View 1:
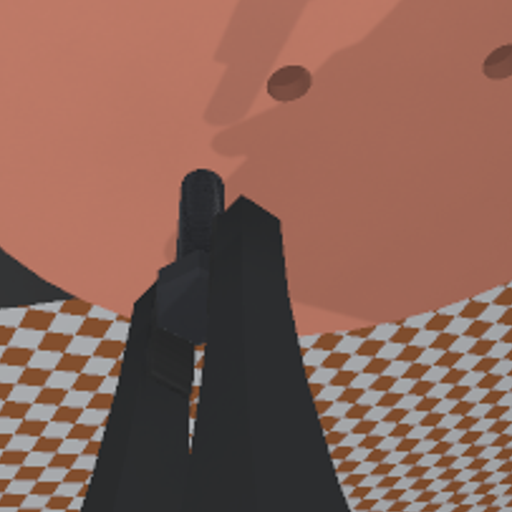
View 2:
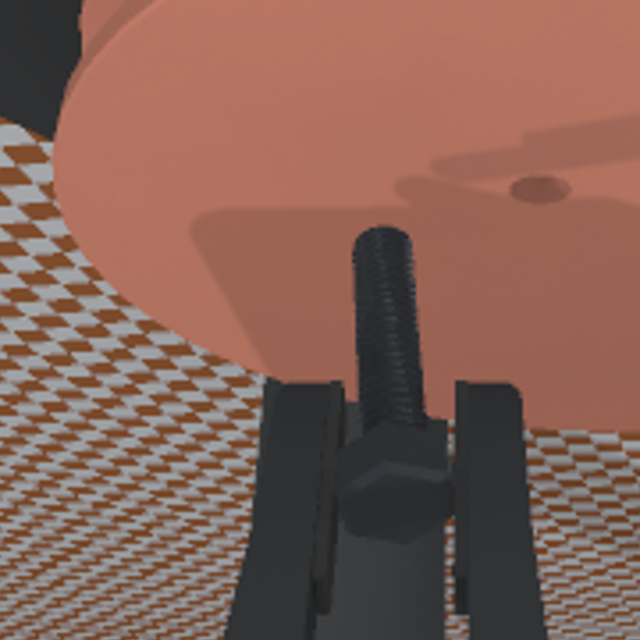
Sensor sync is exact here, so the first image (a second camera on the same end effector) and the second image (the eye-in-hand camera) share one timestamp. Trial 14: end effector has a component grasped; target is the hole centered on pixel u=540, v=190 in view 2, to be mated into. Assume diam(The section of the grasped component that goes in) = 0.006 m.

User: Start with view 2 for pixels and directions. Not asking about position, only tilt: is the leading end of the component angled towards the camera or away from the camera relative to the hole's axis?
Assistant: away
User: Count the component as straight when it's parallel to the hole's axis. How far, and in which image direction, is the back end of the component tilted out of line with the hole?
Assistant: 5° to the right
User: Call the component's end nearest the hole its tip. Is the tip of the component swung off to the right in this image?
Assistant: No.
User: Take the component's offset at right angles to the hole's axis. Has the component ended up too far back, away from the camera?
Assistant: No
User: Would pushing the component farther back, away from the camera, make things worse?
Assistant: No
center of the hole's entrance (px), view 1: [289, 83]
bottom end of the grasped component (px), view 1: [202, 186]
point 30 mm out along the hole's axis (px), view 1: [351, 244]
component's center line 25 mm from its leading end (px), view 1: [199, 294]
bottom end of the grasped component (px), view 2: [382, 245]
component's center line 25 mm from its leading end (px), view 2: [395, 476]
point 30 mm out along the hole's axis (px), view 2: [551, 499]
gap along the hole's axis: 8.3 mm
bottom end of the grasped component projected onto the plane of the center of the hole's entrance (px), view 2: [385, 167]
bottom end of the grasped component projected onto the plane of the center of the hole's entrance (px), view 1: [191, 145]
